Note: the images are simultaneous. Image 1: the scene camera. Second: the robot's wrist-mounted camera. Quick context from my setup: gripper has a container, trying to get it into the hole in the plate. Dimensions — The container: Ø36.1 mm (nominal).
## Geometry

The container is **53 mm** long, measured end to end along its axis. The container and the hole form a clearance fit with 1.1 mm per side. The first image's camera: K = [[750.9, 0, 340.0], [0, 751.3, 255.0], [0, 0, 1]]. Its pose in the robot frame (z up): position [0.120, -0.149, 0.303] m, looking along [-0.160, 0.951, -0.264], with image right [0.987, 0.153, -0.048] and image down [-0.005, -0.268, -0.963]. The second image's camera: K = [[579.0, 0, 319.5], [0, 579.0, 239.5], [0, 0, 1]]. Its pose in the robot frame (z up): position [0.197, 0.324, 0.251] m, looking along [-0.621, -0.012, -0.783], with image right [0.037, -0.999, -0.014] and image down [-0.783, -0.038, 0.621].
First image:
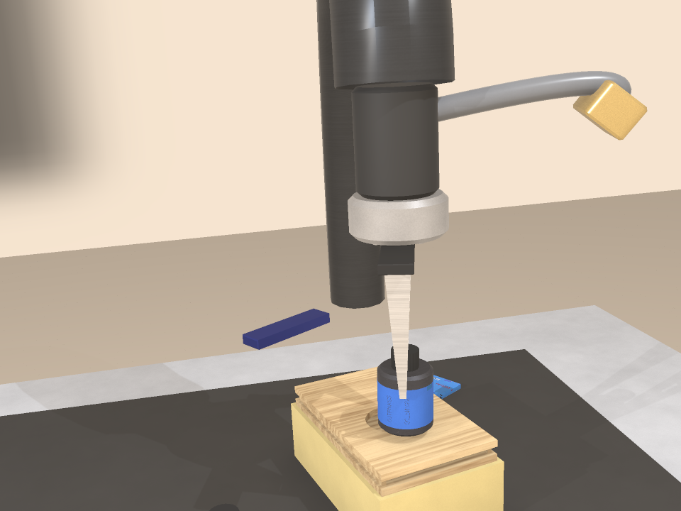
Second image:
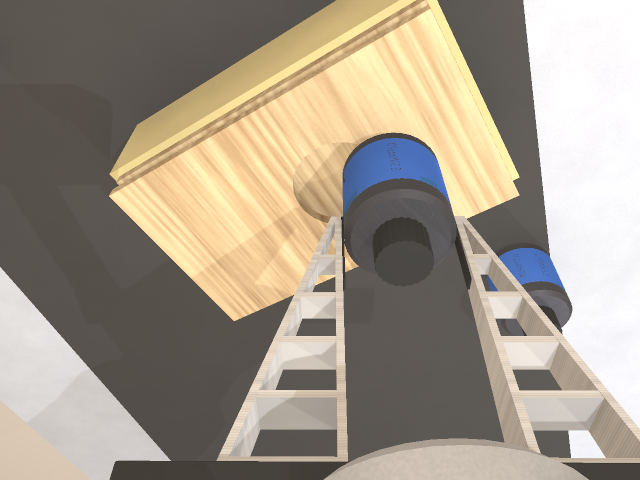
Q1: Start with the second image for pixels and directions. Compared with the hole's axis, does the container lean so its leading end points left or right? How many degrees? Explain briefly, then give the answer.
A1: Leading end at x=390, y=173
50 mm back along its center line: x=403, y=257
If it were straight, that would be at x=403, y=260
The difference has a component of 0.1 px right
At about 3.28 px/mm, that's 0.1 / 3.28 = 0.0 mm
Its tail end leans asin(0.0 / 50) = 0° that way
So: 0°
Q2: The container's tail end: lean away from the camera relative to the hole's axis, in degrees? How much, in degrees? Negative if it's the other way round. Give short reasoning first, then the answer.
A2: Leading end at x=390, y=173
50 mm back along its center line: x=403, y=257
If it were straight, that would be at x=403, y=260
The difference has a component of 2.2 px toward the camera
At about 2.47 px/mm, that's 2.2 / 2.47 = 0.9 mm
Its tail end leans asin(0.9 / 50) = 1° that way, so its leading end points away from the camera
So: -1
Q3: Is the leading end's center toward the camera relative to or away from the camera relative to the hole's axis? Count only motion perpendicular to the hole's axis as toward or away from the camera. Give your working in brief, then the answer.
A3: The second image: leading end at x=390, y=173, hole at x=341, y=185
The first image: leading end at x=405, y=424, hole at x=393, y=418
Let g be the gap along the axis, d the offset away from the second image's camera, and s the offset to the right in the second image
s ≈ 19.0 mm
In the second image it looks -3.9 mm out along the axis: 0.55 g + 0.84 d - 0.06 s = -3.9
In the first image it looks -3.9 mm out along the axis: 0.89 g - 0.03 d - 0.46 s = -3.9
Solving: g = 5.2 mm, d = -6.7 mm
So: toward
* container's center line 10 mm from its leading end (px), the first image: x=405, y=410
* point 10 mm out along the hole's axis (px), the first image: x=393, y=405
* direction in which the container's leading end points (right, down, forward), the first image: [0.03, 0.96, 0.26]
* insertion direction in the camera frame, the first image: [0.05, 0.96, 0.26]
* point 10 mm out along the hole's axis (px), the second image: x=341, y=200
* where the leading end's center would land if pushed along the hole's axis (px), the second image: x=389, y=166
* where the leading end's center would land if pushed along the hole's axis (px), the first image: x=405, y=431
